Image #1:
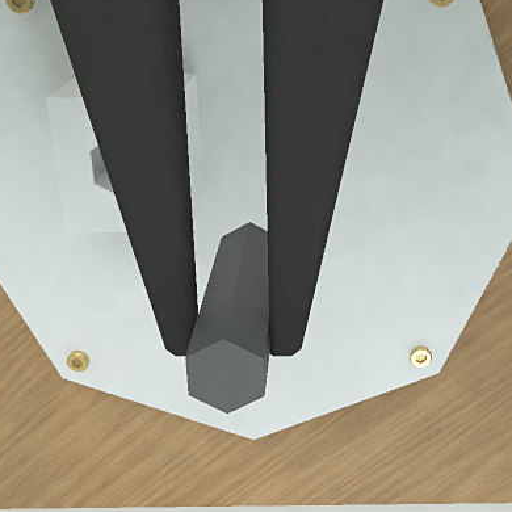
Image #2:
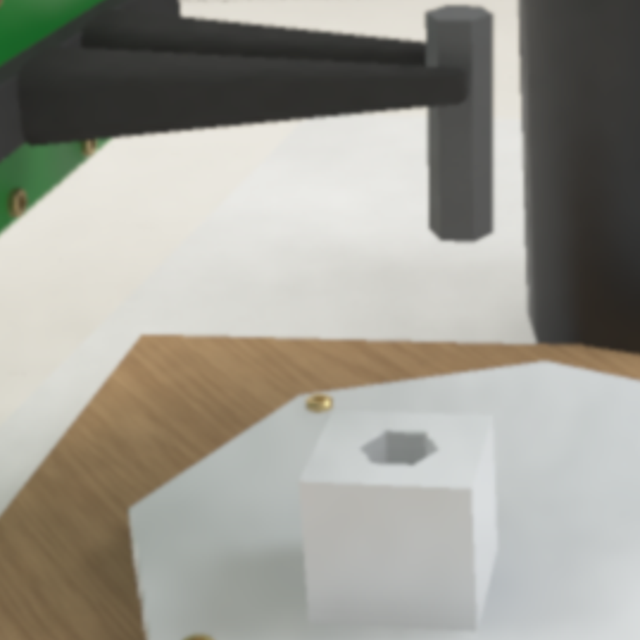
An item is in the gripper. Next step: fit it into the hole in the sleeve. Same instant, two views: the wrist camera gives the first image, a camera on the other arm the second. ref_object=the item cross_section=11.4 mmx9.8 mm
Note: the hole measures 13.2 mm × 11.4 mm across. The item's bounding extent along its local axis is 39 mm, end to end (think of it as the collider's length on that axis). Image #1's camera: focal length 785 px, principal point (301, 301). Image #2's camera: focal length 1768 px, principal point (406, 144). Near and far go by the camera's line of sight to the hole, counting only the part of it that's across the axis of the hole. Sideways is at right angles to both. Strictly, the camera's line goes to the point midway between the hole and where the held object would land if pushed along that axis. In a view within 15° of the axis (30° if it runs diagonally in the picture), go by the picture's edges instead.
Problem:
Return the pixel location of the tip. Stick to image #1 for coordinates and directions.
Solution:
(250, 252)
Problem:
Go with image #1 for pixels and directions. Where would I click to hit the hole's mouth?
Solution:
(120, 167)
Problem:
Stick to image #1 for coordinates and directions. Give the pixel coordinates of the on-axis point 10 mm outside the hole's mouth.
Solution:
(109, 182)
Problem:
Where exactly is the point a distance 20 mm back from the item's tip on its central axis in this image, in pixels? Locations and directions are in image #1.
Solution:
(239, 308)
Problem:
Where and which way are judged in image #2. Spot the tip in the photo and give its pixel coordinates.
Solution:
(461, 231)
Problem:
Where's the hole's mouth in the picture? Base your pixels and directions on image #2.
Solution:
(398, 447)
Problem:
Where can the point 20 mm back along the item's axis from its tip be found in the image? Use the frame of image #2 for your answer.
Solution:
(460, 120)
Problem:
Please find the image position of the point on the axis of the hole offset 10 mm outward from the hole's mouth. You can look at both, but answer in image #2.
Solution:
(395, 390)
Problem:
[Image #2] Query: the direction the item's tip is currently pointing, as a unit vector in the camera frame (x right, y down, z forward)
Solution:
[0.02, 0.95, 0.32]
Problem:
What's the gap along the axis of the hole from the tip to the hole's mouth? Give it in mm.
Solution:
28 mm
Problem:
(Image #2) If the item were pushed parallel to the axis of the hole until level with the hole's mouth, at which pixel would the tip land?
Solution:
(467, 378)
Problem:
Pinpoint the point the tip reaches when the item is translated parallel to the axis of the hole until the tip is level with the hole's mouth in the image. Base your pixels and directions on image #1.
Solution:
(258, 200)
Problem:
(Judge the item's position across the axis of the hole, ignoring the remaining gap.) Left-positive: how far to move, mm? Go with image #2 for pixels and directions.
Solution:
12 mm
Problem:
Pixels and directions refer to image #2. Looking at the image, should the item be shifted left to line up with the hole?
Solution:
Yes
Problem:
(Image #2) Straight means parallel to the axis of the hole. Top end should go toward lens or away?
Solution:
away
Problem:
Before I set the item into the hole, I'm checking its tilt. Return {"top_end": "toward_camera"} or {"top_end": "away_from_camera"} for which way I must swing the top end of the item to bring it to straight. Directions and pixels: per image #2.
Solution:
{"top_end": "away_from_camera"}
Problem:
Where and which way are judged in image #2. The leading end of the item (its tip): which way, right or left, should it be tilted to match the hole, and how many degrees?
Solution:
Right, 1.5°
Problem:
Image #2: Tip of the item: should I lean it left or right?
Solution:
Right.
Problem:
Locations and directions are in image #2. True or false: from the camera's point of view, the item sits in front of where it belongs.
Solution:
False
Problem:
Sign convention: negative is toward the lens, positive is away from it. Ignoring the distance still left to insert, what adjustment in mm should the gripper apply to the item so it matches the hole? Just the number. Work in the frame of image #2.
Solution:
-25
